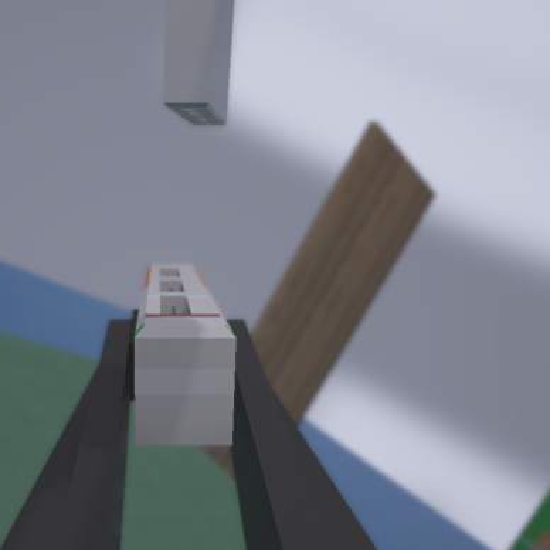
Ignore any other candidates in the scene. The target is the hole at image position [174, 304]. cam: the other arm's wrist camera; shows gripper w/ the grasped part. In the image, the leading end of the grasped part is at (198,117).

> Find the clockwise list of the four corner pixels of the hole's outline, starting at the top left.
(159,295), (186,295), (191,314), (160,314)
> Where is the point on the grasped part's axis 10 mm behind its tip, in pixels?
(204,14)
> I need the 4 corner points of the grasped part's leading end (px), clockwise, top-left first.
(162,106), (208,106), (226,126), (190,125)
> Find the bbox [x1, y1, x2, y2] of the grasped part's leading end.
[162, 106, 226, 126]
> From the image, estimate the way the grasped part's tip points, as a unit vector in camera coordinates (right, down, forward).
[-0.04, 0.96, 0.28]
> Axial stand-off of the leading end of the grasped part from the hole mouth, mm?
26 mm
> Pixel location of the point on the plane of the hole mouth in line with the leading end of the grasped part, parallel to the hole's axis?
(194,345)
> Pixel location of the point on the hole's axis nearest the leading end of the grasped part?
(175,144)
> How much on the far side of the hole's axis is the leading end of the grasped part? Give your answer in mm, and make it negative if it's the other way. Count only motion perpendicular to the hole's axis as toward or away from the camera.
-28
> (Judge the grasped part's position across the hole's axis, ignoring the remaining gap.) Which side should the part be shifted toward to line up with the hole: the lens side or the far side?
the far side
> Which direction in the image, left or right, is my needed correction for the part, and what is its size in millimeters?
Left, 3 mm
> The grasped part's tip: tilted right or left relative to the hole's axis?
left
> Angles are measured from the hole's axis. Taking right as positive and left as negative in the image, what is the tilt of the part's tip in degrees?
-2°
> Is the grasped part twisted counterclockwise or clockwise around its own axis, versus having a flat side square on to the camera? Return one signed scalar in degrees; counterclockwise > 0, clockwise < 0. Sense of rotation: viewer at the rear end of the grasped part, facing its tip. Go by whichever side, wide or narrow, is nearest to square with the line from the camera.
-9
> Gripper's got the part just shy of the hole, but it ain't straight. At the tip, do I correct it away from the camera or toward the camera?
Toward
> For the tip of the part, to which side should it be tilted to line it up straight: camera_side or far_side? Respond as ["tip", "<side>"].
["tip", "camera_side"]
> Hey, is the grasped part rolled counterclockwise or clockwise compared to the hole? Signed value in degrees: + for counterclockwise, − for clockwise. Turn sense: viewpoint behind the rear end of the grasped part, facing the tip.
-13
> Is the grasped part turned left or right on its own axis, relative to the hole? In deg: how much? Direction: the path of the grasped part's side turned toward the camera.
13° left
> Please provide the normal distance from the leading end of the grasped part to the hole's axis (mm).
28
